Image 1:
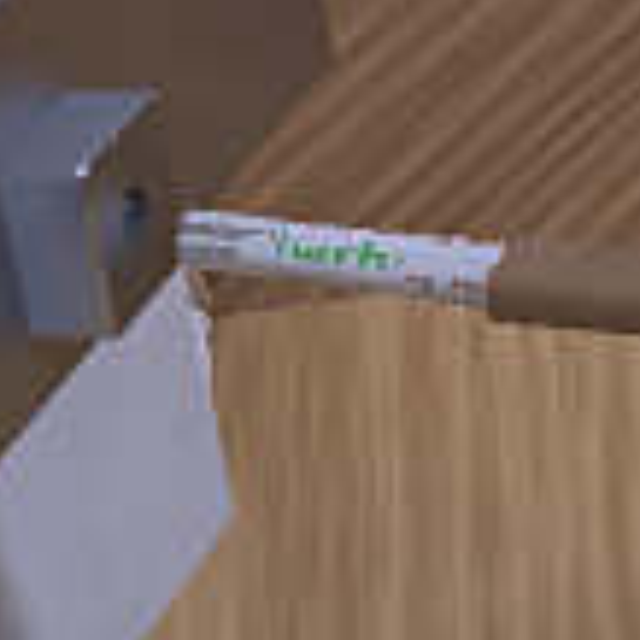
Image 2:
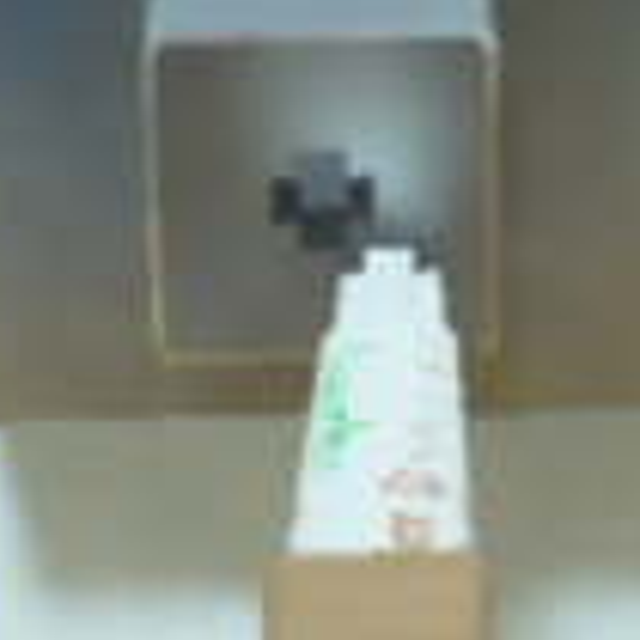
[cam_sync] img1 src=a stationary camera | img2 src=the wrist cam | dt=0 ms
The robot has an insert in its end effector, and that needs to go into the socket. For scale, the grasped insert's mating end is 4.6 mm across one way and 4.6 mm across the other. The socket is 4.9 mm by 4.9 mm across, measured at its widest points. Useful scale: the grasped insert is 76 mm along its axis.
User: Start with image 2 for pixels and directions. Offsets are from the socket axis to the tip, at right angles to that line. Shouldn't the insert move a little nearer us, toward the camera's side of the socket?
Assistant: Yes

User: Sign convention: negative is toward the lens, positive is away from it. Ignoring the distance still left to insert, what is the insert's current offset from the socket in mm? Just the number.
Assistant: 3.8

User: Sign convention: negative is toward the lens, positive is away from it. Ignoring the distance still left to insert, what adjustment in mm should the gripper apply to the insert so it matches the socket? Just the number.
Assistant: -3.8

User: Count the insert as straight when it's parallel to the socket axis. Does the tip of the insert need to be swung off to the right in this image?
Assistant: No.

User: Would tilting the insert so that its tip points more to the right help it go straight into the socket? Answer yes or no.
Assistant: no

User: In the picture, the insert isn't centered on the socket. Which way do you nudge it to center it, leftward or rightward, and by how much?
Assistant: Leftward, 3.0 mm

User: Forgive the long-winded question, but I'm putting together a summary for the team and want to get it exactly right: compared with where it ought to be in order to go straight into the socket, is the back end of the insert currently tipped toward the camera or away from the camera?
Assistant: Away

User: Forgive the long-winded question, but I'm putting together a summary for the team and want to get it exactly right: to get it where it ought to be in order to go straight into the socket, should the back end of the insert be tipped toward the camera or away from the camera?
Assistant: Toward

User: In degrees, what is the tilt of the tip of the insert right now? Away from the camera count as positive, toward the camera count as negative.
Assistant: -5°
